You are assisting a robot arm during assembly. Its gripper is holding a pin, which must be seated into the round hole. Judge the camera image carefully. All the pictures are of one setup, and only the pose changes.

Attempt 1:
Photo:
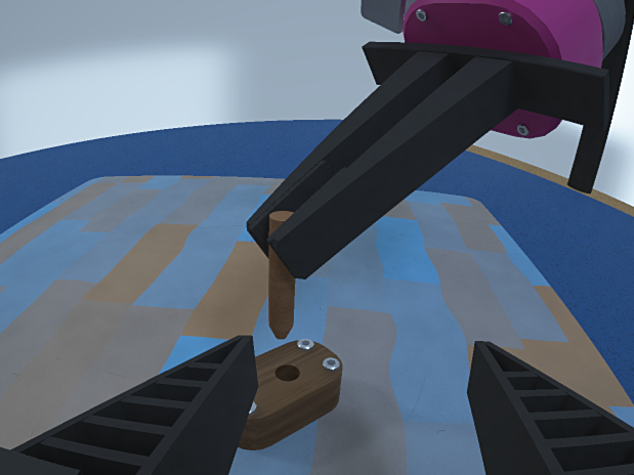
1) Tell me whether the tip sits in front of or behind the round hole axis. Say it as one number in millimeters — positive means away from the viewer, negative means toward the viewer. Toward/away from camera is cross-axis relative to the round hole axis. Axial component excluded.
4.7
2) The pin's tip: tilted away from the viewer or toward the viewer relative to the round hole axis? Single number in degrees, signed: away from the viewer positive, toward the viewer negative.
1.1
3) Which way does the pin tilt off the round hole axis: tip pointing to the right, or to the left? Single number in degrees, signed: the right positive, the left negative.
-0.6
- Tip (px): (280, 336)

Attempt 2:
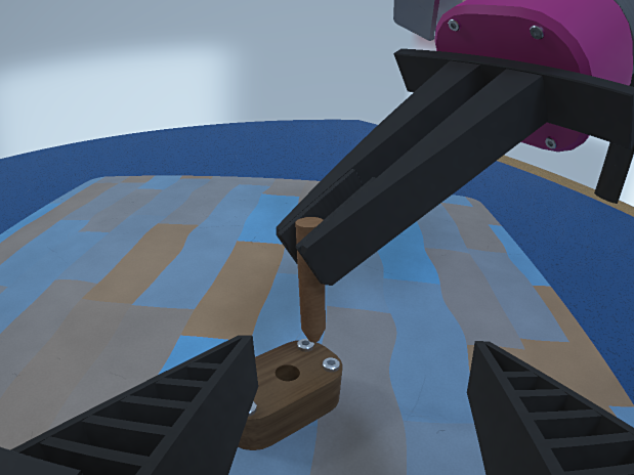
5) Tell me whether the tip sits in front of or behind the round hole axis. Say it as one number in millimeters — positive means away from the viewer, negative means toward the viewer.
6.1
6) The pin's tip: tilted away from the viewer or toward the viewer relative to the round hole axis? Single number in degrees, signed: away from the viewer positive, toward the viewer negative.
1.2
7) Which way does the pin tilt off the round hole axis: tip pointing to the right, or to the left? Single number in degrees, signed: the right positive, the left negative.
4.3
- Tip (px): (313, 339)

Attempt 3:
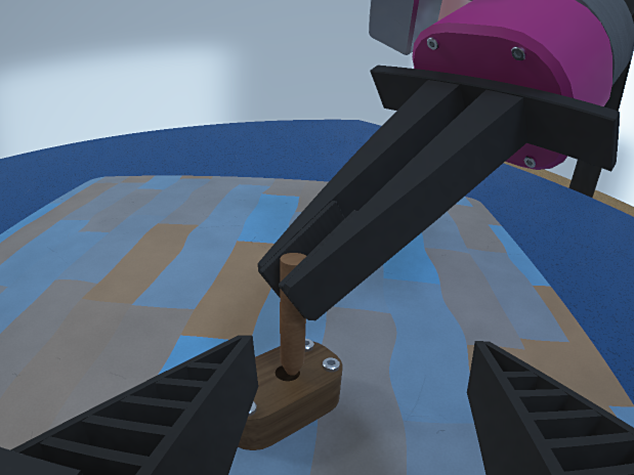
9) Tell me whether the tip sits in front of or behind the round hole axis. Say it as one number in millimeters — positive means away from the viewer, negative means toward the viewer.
0.4
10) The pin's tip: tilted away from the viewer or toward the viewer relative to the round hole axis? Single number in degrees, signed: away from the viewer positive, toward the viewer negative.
0.0
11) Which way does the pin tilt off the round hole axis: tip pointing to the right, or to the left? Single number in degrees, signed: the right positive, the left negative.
0.0
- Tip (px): (292, 371)

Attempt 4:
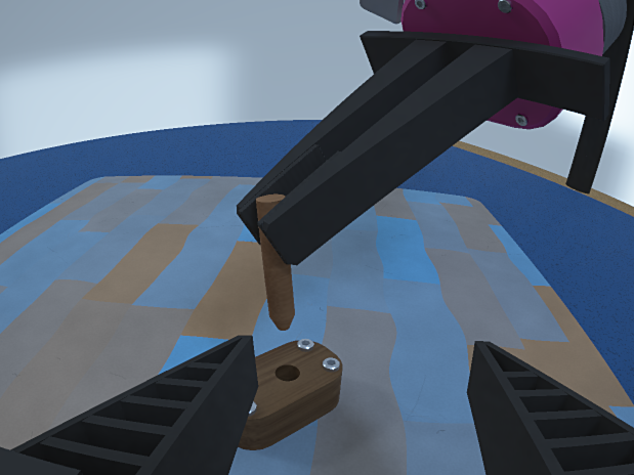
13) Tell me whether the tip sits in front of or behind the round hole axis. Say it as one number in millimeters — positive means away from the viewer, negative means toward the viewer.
1.9
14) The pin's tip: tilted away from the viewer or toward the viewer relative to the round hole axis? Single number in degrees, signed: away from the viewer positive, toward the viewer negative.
-2.3
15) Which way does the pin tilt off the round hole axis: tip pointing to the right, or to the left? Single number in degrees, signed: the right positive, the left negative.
5.7
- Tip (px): (283, 327)

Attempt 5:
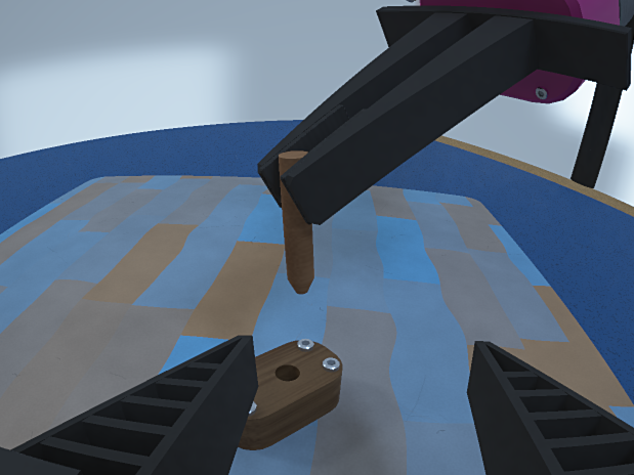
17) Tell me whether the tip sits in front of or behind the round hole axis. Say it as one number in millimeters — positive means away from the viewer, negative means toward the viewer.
3.0
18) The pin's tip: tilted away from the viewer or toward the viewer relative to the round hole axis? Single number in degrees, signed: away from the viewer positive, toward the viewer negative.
2.9
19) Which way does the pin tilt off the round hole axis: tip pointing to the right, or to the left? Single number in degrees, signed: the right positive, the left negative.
5.0
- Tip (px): (301, 290)

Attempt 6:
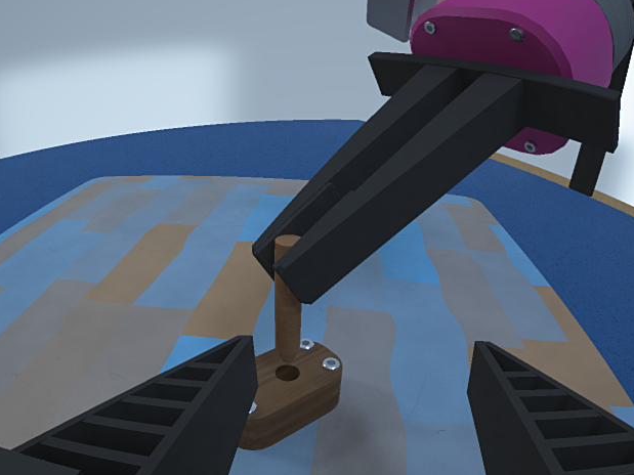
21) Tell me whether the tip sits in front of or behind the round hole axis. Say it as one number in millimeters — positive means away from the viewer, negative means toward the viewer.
0.0
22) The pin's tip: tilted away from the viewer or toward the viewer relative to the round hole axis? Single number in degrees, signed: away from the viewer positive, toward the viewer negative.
0.0
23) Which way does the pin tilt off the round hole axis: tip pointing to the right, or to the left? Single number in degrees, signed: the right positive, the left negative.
0.0
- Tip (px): (287, 359)

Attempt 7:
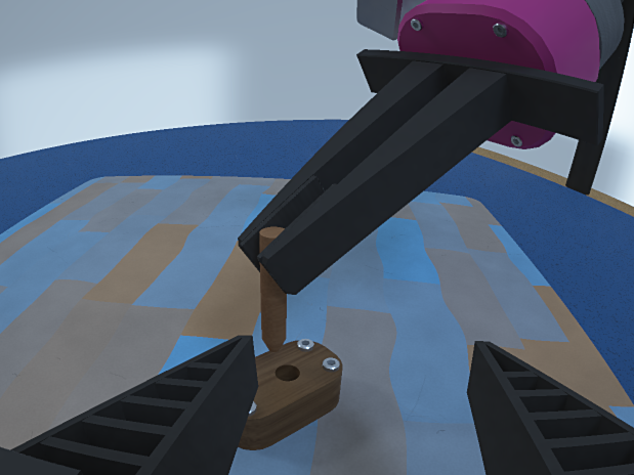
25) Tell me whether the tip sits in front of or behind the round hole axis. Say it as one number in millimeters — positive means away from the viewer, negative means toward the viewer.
4.2
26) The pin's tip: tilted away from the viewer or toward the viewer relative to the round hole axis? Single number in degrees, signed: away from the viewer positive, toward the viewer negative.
1.1
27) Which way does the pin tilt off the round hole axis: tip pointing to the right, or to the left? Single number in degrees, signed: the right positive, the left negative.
0.0
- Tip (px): (274, 348)

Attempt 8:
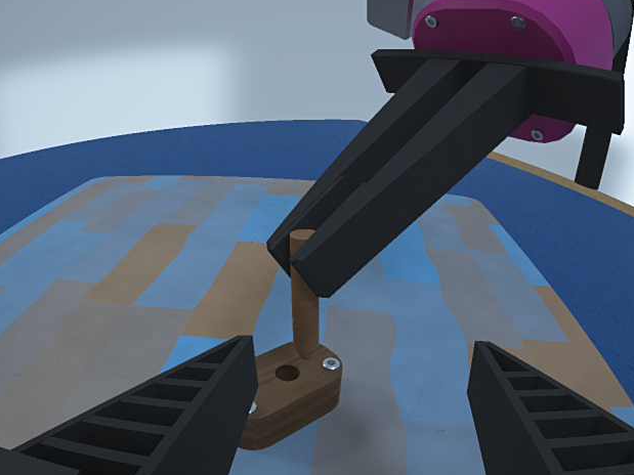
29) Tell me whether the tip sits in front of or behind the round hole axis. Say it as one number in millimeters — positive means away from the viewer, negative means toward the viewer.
-0.8
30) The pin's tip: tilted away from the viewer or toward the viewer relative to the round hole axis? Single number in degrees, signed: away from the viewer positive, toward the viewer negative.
-1.3
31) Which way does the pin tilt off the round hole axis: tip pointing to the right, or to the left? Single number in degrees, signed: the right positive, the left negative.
2.8
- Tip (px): (306, 356)
